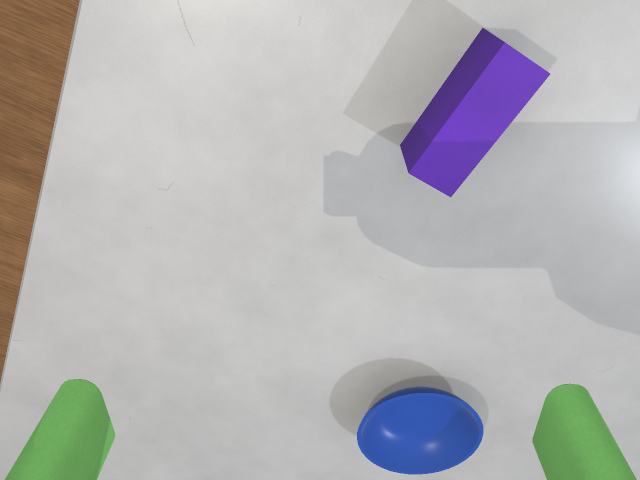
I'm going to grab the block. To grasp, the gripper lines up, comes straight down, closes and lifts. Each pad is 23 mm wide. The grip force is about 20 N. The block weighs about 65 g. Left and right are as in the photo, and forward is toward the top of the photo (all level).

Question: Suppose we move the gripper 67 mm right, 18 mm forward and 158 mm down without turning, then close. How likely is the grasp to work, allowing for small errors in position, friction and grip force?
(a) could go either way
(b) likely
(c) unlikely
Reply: b
